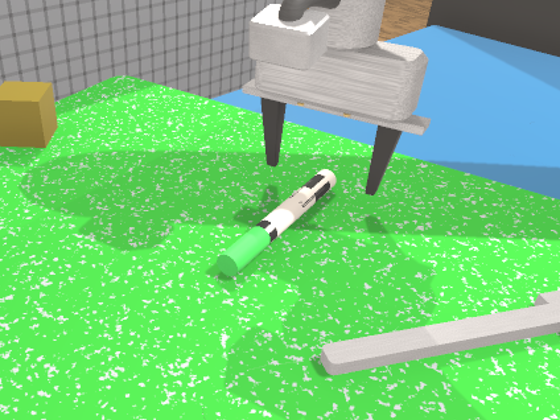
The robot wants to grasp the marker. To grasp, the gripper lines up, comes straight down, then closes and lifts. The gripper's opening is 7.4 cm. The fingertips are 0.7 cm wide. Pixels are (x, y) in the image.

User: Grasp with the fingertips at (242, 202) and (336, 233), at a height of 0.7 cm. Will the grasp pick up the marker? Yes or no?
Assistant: Yes
